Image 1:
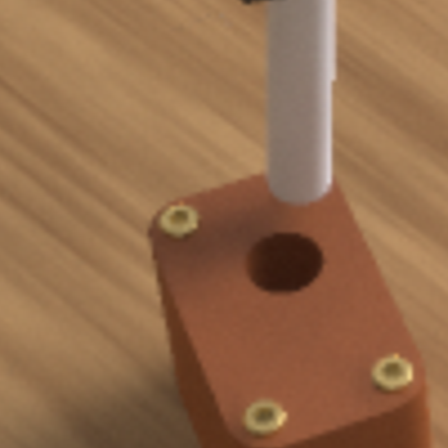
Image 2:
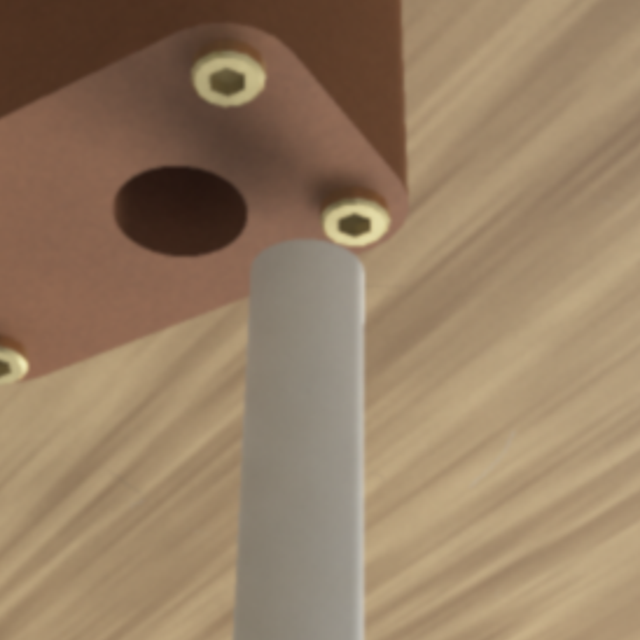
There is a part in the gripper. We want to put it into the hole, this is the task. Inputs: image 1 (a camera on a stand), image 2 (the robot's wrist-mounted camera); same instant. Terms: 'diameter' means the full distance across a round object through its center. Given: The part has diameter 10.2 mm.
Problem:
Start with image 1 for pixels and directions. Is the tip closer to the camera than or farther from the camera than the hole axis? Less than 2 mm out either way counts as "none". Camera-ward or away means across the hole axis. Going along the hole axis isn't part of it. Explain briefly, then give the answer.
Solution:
Image 1: tip at [299, 179], hole at [284, 262]
Image 2: tip at [306, 272], hole at [180, 212]
Let g be the gap along the axis, d the offset away from image 1's camera, and s the offset to the right in image 1
s ≈ 4.1 mm
In image 1 it looks 13.0 mm out along the axis: 0.63 g + 0.78 d - 0.01 s = 13.0
In image 2 it looks 4.5 mm out along the axis: 0.74 g - 0.28 d + 0.61 s = 4.5
Solving: g = 6.9 mm, d = 11.1 mm
Final answer: farther

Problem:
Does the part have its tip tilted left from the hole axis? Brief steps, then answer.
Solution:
Tip at [299, 179]
30 mm back along its center line: [299, 57]
If it were straight, that would be at [282, 54]
The difference has a component of 16.4 px right
At about 6.54 px/mm, that's 16.4 / 6.54 = 2.5 mm
Its tail end leans asin(2.5 / 30) = 5° that way, so its tip points left
Final answer: yes

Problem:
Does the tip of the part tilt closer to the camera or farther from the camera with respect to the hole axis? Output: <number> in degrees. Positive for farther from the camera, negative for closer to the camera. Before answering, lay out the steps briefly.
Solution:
Tip at [299, 179]
30 mm back along its center line: [299, 57]
If it were straight, that would be at [282, 54]
The difference has a component of 5.3 px closer to the camera
At about 4.75 px/mm, that's 5.3 / 4.75 = 1.1 mm
Its tail end leans asin(1.1 / 30) = 2° that way, so its tip points farther from the camera
Final answer: 2
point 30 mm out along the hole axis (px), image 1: [267, 140]
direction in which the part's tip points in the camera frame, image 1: [-0.11, 0.65, 0.75]
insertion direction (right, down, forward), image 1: [-0.02, 0.67, 0.74]
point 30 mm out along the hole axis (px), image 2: [158, 482]
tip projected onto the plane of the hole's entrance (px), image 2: [307, 216]
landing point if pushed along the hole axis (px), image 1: [302, 206]

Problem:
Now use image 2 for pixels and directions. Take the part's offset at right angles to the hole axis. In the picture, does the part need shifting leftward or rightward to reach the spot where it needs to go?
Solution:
It needs shifting leftward.
